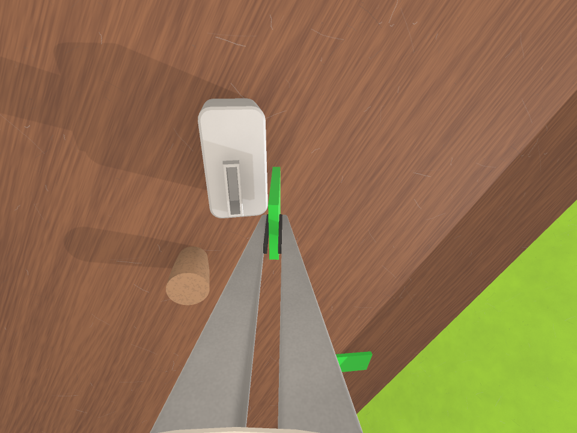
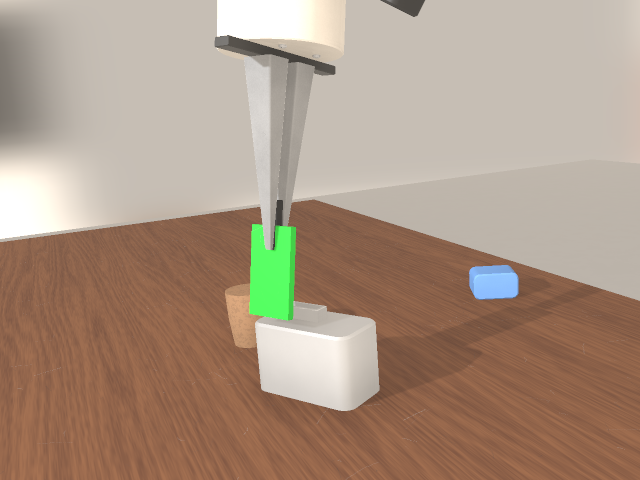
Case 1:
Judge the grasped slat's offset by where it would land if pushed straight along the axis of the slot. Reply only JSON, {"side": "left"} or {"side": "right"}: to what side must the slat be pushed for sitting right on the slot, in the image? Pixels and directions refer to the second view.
{"side": "right"}

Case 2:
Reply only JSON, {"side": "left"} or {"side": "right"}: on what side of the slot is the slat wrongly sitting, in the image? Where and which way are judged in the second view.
{"side": "left"}

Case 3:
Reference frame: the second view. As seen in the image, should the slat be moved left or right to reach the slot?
Right

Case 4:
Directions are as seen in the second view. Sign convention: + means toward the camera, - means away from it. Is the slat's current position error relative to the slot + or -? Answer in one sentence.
The error is +.

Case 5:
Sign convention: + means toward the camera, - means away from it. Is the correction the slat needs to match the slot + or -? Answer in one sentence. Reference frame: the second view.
The correction is -.

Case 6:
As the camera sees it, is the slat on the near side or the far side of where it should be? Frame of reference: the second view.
the near side

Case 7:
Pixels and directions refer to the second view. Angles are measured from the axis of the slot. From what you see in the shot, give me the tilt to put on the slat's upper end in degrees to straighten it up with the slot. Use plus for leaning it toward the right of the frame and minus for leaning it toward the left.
-7°

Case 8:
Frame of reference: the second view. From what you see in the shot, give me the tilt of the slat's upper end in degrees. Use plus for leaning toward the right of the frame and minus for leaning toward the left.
7°

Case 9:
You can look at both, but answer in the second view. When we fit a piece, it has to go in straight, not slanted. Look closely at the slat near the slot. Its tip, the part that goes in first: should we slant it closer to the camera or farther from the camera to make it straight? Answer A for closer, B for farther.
B

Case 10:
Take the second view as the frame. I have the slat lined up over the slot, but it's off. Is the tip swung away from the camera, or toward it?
Toward the camera.
